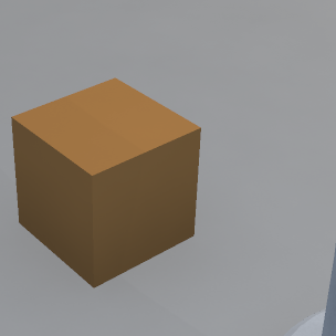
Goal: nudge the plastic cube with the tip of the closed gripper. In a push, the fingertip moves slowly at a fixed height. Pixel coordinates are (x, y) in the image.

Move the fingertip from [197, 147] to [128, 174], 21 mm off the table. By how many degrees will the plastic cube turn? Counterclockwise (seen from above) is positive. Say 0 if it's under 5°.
0
